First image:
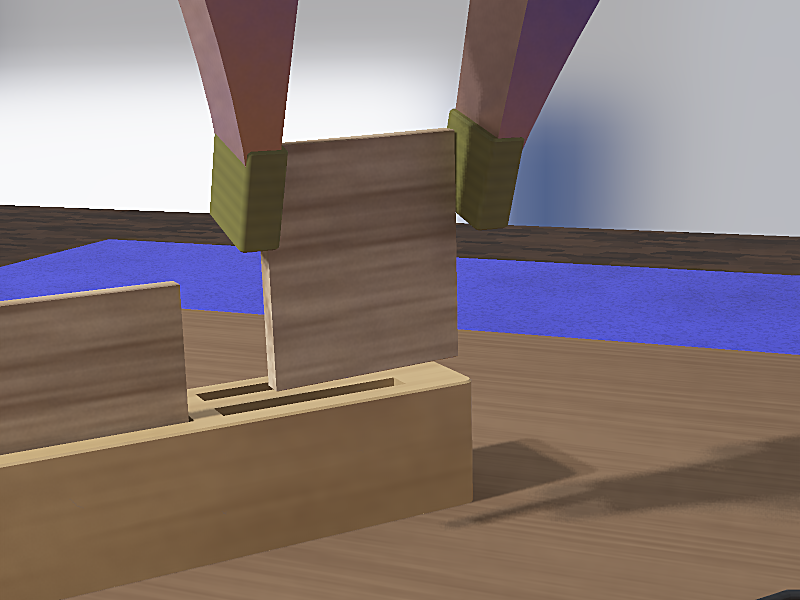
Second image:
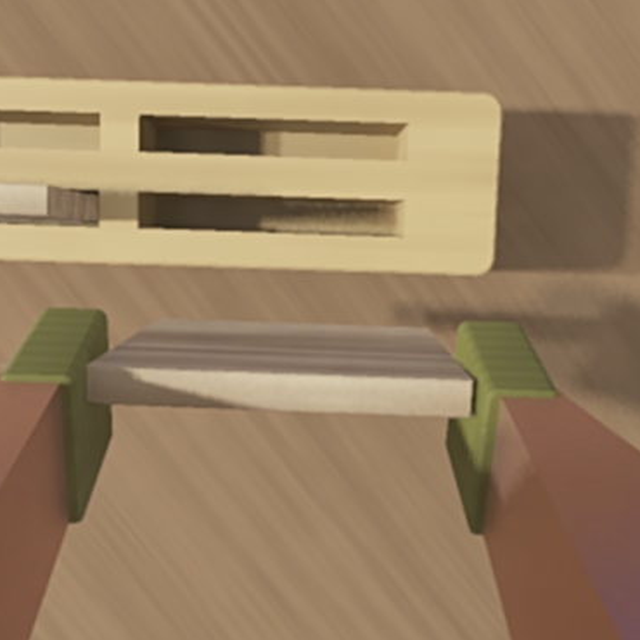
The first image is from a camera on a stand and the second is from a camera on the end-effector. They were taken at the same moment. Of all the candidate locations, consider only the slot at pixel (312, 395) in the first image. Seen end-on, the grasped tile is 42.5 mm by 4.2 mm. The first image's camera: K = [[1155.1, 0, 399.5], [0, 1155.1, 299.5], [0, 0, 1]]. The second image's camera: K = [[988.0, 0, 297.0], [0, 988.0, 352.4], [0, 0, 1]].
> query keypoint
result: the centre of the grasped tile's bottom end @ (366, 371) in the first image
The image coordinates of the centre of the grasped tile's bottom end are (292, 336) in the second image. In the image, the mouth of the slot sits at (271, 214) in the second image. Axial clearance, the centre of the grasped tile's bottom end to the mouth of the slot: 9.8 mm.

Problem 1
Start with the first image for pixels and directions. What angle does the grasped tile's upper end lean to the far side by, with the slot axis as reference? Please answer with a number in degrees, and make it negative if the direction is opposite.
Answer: -2

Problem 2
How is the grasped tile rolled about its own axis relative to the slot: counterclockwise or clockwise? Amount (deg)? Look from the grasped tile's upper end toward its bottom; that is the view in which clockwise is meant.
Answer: 0°

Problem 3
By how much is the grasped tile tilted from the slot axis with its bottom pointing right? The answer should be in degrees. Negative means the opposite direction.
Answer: 0

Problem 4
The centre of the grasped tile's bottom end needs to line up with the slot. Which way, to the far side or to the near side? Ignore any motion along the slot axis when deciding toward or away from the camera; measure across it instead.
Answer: Far side

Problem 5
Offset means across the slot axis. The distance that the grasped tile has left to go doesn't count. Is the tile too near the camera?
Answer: Yes
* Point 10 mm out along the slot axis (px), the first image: (310, 352)
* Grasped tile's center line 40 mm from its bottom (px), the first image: (359, 182)
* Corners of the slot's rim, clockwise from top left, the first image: (213, 408), (393, 377), (406, 383), (223, 415)
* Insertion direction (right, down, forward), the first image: [0.02, 0.98, 0.21]
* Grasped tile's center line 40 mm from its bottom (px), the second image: (281, 378)
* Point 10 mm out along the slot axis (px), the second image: (269, 212)
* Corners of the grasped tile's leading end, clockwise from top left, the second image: (159, 318), (427, 327), (425, 353), (158, 344)
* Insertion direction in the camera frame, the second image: [0.00, -0.11, 0.99]
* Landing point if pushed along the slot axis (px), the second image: (292, 330)
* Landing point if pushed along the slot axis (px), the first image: (367, 415)

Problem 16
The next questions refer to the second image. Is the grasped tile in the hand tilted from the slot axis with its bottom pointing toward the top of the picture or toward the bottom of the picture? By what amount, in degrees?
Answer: Up, 2°

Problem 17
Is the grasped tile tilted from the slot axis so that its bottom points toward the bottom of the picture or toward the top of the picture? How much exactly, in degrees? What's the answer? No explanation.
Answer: Up, 2°

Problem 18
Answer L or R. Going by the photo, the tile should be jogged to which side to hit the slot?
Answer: L

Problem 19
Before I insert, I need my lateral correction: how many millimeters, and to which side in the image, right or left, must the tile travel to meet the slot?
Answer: 4 mm, left
